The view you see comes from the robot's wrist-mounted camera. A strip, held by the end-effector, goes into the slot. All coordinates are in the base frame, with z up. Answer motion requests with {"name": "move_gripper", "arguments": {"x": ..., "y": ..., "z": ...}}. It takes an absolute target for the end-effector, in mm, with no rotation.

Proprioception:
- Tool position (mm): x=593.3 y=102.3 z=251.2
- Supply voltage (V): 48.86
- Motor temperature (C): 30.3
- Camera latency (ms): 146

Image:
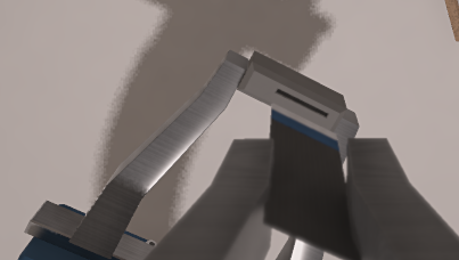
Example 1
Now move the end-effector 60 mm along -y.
{"name": "move_gripper", "arguments": {"x": 593.3, "y": 42.3, "z": 251.2}}
